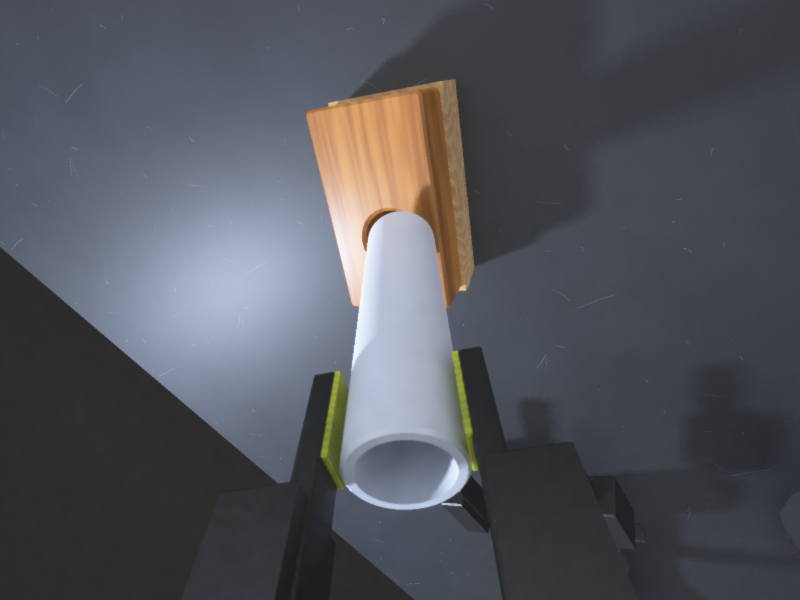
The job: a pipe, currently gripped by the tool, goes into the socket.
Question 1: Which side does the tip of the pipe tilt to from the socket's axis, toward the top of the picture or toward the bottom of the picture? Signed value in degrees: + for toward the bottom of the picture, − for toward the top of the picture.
-4
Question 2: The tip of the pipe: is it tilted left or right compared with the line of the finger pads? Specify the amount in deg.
0 degrees
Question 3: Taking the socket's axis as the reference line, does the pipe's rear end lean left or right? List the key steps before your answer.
Tip at (401, 242)
50 mm back along its center line: (402, 304)
If it were straight, that would be at (351, 291)
The difference has a component of 47.6 px right
At about 2.62 px/mm, that's 47.6 / 2.62 = 18.2 mm
Its rear end leans asin(18.2 / 50) = 21° that way, so its tip points left
Final answer: Right
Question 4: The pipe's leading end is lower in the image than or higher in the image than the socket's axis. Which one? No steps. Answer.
Higher
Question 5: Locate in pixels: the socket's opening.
(393, 241)
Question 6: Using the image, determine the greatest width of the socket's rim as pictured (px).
62
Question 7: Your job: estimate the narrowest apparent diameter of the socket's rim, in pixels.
53
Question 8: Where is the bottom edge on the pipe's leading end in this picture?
(401, 271)
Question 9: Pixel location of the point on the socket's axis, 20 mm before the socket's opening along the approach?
(376, 257)
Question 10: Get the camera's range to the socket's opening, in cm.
21.2 cm
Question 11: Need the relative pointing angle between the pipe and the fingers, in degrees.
0
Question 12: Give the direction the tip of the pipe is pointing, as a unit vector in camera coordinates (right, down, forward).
[-0.01, -0.55, 0.83]
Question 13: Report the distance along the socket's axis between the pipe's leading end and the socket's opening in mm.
12.3 mm
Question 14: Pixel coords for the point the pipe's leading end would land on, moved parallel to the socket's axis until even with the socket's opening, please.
(410, 233)
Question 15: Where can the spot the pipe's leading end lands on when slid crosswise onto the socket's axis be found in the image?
(383, 250)
